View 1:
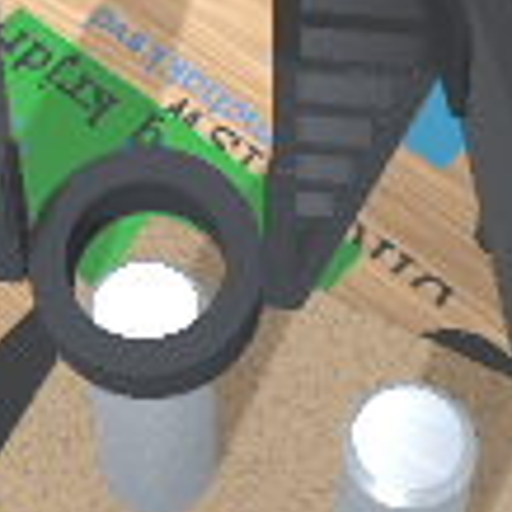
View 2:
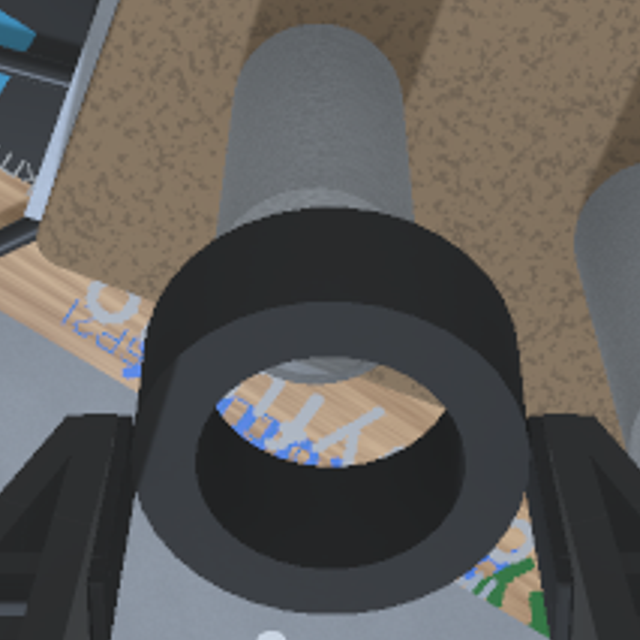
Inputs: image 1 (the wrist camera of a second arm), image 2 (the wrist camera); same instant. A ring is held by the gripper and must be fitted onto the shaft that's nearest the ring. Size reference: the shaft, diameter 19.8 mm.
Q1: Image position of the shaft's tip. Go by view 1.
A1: (145, 309)
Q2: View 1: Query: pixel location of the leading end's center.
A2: (151, 286)
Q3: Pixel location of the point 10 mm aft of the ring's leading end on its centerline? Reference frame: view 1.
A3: (146, 266)
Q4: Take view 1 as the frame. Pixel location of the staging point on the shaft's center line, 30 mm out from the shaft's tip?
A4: (137, 210)
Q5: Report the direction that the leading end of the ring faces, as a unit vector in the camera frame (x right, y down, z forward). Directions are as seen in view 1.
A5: [0.08, 0.42, 0.90]
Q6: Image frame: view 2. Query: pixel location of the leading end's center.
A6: (331, 366)
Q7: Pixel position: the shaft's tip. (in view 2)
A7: (314, 297)
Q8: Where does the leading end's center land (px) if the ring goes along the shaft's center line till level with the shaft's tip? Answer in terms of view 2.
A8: (331, 315)
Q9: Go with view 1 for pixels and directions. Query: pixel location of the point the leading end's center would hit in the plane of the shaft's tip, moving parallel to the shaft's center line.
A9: (153, 321)
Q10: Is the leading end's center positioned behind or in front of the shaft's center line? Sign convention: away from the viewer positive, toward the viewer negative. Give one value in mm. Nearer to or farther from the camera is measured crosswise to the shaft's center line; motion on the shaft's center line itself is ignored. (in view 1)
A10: -2.1
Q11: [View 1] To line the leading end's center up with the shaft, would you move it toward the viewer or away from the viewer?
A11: away
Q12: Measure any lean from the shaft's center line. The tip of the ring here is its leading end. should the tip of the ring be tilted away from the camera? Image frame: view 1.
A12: no
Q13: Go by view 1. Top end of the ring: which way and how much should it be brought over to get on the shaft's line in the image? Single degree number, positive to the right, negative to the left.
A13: 2°
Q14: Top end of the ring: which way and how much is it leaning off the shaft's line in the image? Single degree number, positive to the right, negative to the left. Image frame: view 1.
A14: -2°
